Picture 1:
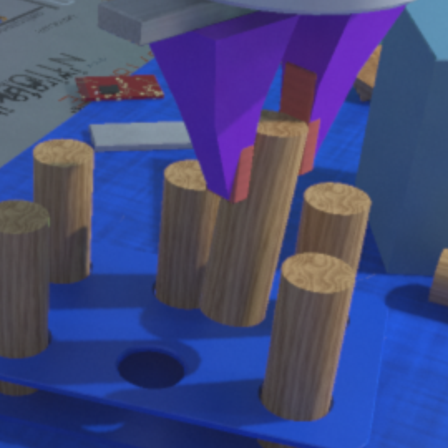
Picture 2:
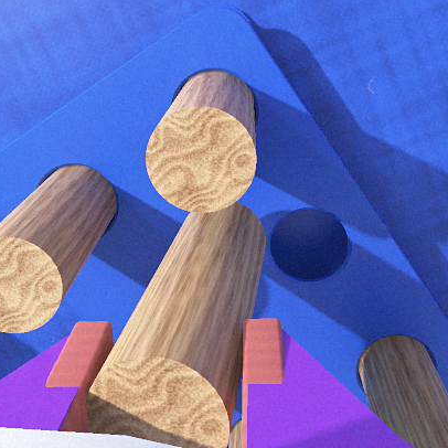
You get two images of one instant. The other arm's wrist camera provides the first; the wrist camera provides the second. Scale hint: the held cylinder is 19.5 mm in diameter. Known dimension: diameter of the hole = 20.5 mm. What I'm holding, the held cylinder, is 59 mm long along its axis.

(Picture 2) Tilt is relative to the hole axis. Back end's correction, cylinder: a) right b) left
a
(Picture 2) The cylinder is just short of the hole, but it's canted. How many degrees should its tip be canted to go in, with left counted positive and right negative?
+6°
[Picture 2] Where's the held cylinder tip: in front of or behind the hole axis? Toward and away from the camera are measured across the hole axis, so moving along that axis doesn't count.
in front
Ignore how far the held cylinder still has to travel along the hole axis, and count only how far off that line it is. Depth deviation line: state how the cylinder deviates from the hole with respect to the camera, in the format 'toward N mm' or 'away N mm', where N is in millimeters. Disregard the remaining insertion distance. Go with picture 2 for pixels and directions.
toward 11.5 mm
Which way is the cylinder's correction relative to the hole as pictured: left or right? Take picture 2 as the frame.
Right
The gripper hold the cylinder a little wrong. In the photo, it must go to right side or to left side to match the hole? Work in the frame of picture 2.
Right side
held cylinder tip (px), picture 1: [231, 309]
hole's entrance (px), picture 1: [151, 365]
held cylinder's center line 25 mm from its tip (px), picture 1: [247, 234]
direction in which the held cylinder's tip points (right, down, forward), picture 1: [-0.11, 0.85, 0.51]
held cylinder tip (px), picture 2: [223, 239]
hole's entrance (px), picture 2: [309, 247]
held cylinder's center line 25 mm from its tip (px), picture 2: [203, 294]
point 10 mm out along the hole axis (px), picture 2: [313, 264]
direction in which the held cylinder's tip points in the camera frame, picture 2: [0.13, -0.21, 0.97]
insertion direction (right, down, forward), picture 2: [0.02, -0.21, 0.98]
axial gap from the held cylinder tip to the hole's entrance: 17.4 mm
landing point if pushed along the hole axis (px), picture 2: [226, 211]
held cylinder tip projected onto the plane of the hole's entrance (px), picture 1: [225, 355]
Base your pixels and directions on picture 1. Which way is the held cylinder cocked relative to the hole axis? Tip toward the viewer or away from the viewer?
toward
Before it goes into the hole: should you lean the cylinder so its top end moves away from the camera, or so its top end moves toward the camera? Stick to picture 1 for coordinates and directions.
toward
